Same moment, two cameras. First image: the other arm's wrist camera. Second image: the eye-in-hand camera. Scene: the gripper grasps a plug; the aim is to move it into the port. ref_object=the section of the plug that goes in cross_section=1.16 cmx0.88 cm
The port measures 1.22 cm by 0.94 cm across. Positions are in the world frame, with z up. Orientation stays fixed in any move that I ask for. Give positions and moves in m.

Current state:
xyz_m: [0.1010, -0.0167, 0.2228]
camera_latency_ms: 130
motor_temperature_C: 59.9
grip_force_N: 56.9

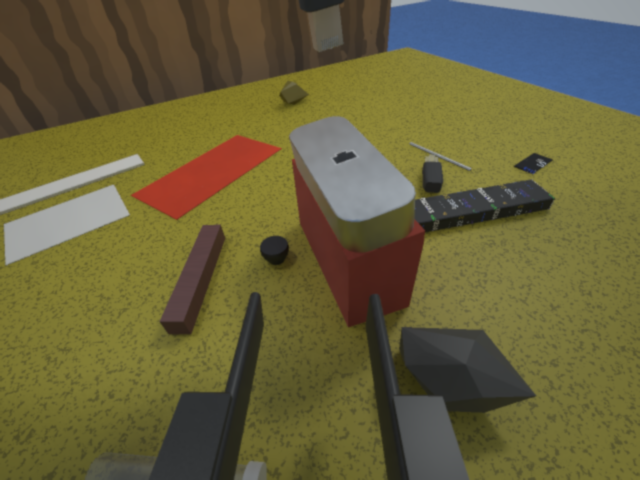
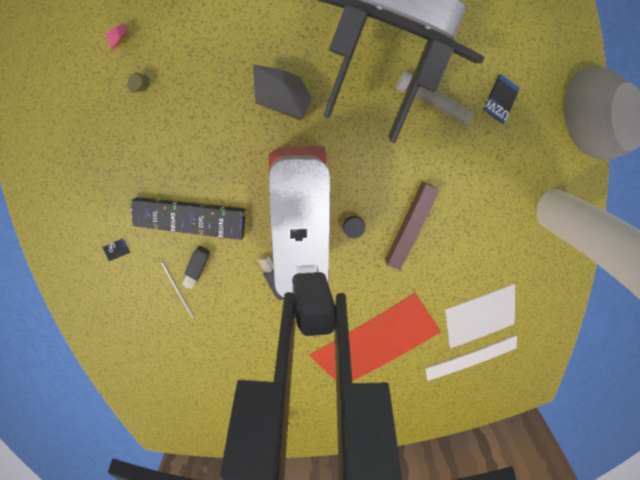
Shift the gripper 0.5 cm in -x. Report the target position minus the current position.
[-0.0050, 0.0000, 0.0000]
